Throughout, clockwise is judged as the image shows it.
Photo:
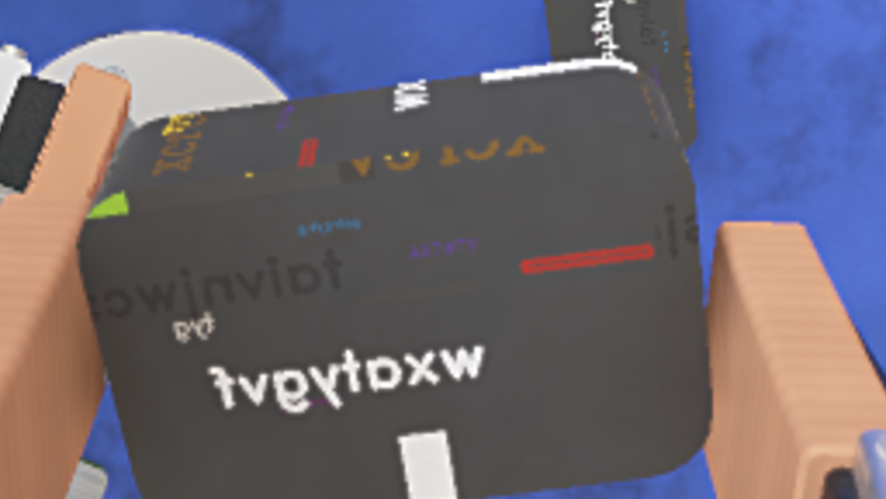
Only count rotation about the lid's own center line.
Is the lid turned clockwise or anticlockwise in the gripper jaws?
anticlockwise
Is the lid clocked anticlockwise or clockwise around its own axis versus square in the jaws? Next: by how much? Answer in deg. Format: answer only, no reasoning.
anticlockwise, 11 deg
